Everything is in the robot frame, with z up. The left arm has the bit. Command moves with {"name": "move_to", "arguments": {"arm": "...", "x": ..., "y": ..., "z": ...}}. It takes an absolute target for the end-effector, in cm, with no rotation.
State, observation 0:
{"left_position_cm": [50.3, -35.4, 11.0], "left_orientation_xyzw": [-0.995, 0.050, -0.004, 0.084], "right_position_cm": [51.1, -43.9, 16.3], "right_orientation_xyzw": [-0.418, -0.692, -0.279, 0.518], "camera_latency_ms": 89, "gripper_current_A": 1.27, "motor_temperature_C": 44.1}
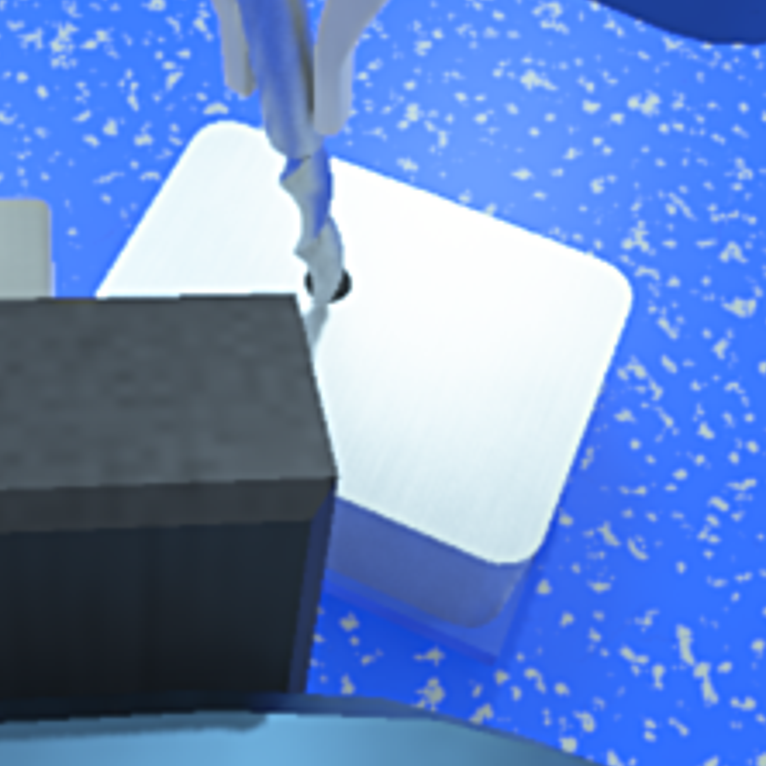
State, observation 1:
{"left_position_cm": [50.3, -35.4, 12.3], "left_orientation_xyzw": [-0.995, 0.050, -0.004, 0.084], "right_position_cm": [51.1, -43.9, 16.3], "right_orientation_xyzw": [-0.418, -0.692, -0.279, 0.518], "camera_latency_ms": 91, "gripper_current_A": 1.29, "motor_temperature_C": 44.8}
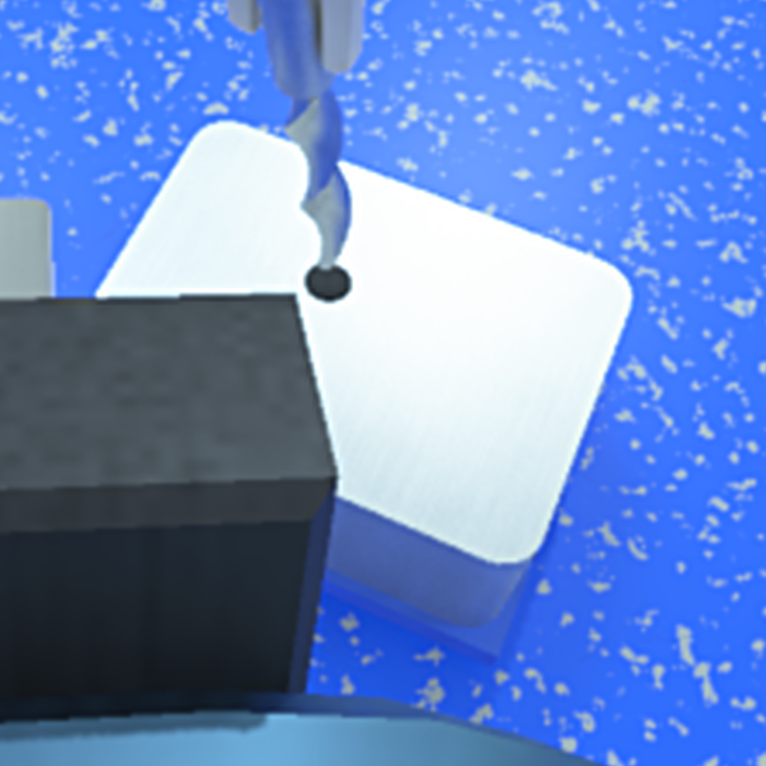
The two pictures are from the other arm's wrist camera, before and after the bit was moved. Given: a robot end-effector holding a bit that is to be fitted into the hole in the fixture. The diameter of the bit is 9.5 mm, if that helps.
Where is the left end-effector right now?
[50.3, -35.4, 12.3]

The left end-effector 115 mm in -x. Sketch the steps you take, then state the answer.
Now at [50.3, -35.4, 12.3]
Move by [-11.5, 0.0, 0.0]
x: 50.3 - 11.5 = 38.8
y: -35.4 + 0.0 = -35.4
z: 12.3 + 0.0 = 12.3
Final answer: {"name": "move_to", "arguments": {"arm": "left", "x": 38.8, "y": -35.4, "z": 12.3}}
